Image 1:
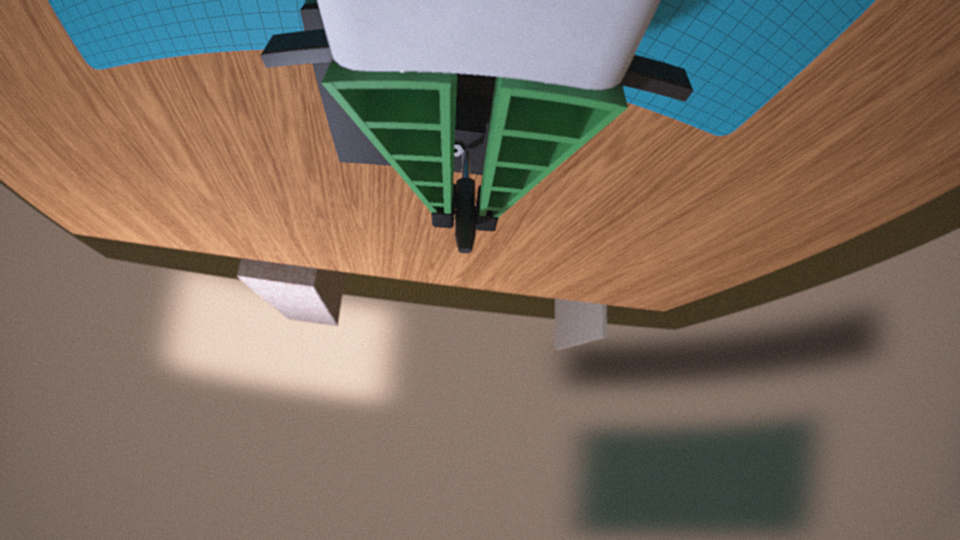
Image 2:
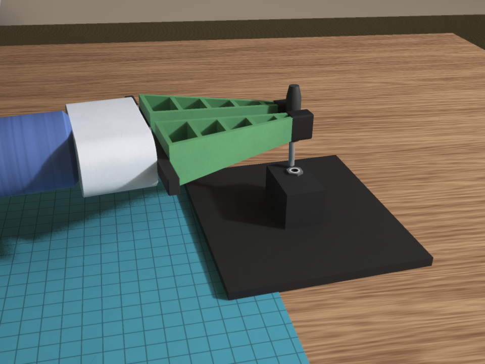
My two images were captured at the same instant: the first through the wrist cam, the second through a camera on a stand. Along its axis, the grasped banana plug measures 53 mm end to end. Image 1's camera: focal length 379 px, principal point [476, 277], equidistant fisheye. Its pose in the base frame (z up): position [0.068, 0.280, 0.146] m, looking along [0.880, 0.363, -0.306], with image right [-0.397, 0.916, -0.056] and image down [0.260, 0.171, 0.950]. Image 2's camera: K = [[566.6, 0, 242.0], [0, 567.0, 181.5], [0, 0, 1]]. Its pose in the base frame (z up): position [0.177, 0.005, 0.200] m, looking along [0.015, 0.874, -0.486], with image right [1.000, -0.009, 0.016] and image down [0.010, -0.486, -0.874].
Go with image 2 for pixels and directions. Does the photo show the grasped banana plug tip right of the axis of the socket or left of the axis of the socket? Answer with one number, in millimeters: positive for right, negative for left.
-2.3
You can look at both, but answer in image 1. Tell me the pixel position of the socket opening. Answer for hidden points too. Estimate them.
[453, 150]
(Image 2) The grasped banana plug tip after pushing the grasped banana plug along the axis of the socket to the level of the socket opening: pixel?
[291, 165]
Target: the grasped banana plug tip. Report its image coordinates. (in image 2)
[291, 165]
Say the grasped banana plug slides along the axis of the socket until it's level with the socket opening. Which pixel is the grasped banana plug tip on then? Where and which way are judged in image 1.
[466, 152]
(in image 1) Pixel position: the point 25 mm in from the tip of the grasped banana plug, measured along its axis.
[465, 195]
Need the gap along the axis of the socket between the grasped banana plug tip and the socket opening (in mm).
0.2
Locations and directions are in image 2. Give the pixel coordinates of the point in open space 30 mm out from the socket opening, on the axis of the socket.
[297, 126]
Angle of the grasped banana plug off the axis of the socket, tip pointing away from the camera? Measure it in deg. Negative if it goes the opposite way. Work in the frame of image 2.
-3
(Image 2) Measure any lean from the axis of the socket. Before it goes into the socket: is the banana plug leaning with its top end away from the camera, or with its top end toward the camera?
away
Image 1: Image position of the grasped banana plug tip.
[466, 152]
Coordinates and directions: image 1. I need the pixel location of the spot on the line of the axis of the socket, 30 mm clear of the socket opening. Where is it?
[447, 202]
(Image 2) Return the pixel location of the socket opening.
[294, 170]
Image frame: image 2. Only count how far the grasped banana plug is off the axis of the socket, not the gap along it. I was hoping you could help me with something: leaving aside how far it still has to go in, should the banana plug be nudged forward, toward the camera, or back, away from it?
forward
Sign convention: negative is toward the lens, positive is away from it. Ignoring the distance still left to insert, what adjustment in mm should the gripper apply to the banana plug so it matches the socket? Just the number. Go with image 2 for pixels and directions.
-5.9
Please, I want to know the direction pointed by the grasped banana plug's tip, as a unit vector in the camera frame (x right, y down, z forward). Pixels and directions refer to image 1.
[-0.01, -0.95, 0.30]
